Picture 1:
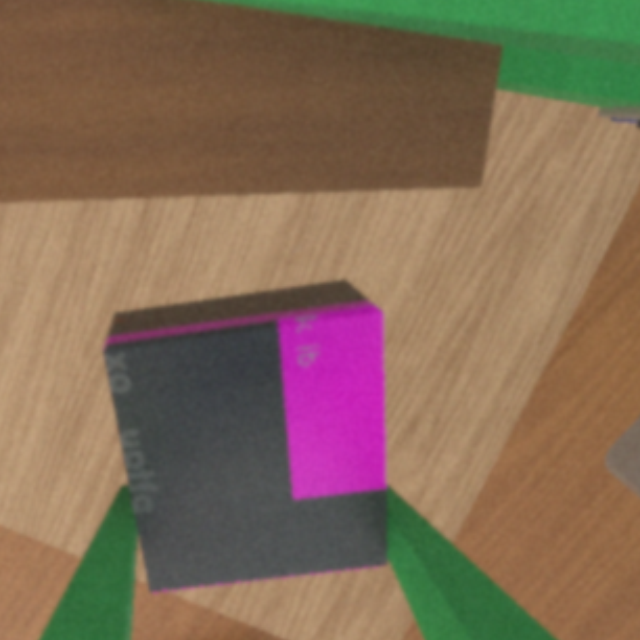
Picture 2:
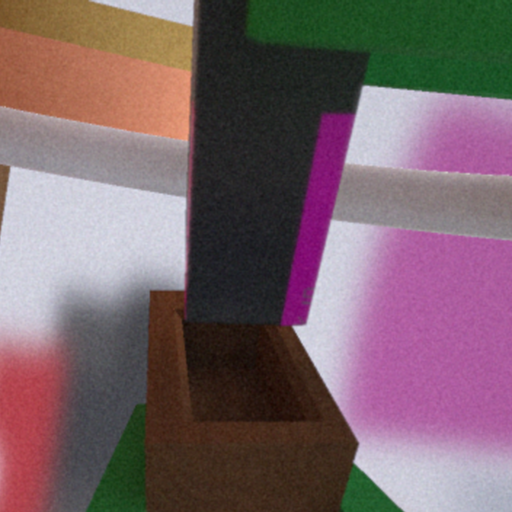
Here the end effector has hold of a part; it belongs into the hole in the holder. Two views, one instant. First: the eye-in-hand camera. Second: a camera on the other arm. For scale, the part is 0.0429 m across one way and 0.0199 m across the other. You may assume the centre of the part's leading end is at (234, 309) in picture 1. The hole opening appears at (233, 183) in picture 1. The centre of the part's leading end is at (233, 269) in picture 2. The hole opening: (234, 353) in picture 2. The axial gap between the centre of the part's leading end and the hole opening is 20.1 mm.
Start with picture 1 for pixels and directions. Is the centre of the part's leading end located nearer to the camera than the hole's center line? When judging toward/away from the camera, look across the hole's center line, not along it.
no
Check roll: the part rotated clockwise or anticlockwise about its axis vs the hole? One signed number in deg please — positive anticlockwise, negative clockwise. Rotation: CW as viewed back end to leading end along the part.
-3
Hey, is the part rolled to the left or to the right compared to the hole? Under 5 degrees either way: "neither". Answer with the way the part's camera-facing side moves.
neither
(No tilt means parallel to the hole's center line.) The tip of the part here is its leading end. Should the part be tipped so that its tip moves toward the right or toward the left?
Its tip should move toward the right.
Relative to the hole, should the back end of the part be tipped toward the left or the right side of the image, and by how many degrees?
Toward the left side, 6 degrees
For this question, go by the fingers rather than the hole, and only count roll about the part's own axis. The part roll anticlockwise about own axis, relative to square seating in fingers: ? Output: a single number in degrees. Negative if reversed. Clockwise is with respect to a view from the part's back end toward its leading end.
0
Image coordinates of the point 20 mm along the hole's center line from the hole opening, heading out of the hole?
(232, 311)
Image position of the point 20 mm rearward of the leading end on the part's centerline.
(245, 417)
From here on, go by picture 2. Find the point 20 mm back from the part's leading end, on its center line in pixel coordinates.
(245, 166)
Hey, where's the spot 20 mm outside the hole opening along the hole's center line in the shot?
(242, 269)
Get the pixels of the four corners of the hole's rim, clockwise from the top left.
(181, 312), (261, 312), (310, 414), (193, 414)
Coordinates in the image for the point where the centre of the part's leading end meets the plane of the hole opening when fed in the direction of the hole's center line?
(226, 354)
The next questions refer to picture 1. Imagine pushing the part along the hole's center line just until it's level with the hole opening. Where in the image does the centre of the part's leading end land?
(234, 182)
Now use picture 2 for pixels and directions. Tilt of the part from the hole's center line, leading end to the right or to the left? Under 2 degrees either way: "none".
none
